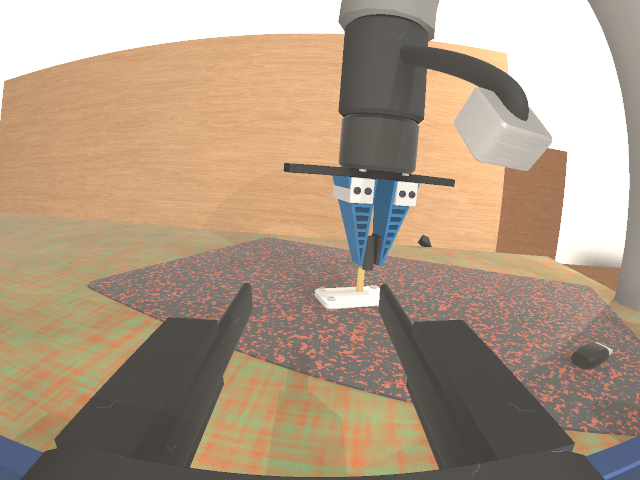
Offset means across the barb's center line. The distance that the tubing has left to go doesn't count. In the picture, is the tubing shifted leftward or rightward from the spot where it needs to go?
It's shifted rightward.
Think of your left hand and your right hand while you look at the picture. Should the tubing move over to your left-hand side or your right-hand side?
It should move over to the left-hand side.
